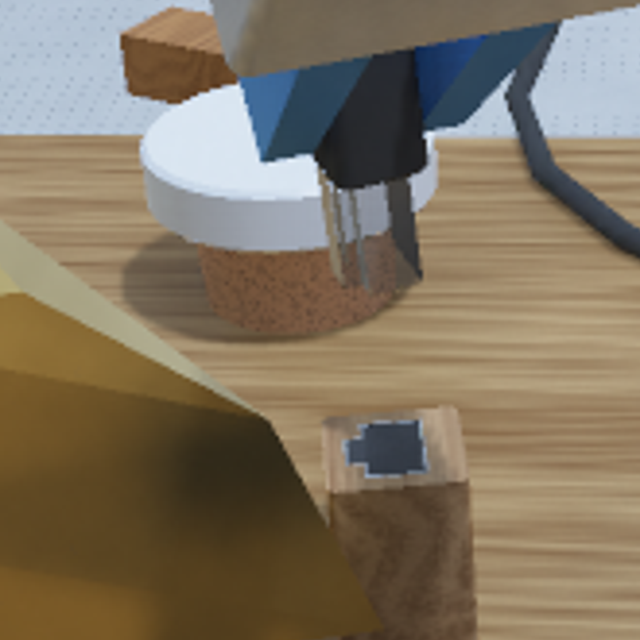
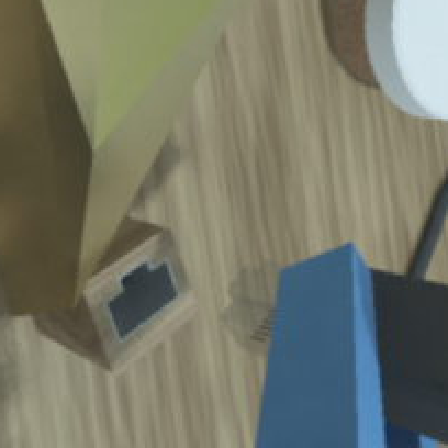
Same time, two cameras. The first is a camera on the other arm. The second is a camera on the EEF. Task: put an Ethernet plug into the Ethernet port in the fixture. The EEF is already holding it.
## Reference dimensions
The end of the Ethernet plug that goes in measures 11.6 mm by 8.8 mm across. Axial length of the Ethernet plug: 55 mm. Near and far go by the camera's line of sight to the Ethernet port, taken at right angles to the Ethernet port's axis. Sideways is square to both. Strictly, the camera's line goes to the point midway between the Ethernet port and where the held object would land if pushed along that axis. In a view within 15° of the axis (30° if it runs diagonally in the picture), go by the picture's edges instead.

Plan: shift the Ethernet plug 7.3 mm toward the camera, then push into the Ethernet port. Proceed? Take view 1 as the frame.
No. Swing the Ethernet plug's rear end 3.5 degrees right, pivoting on its leading end. Twist it 14.3 degrees clockwise, as seen from its rear end. Then make that move, and push it straight in.

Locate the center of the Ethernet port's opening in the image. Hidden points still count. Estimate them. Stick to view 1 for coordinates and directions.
(393, 448)

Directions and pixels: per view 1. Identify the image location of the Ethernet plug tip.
(382, 270)

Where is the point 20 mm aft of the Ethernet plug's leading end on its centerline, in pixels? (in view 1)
(360, 119)

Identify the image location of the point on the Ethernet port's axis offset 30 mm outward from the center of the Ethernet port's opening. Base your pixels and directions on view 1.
(378, 228)

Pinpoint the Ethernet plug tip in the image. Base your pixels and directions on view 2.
(253, 302)

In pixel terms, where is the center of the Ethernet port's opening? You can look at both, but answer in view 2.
(143, 299)

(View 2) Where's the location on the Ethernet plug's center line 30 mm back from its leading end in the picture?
(387, 343)

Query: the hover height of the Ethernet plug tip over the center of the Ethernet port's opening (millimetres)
20.8 mm

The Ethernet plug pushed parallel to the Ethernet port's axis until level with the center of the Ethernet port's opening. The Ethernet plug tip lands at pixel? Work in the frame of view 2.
(178, 276)

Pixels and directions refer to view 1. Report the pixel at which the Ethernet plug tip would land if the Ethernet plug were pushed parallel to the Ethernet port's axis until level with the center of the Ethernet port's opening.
(392, 418)

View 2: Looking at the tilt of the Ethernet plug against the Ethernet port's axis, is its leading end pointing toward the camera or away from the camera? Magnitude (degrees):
Away, 3.3 degrees

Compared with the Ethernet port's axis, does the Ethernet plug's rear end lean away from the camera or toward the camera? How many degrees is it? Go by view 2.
Toward, 3.3 degrees
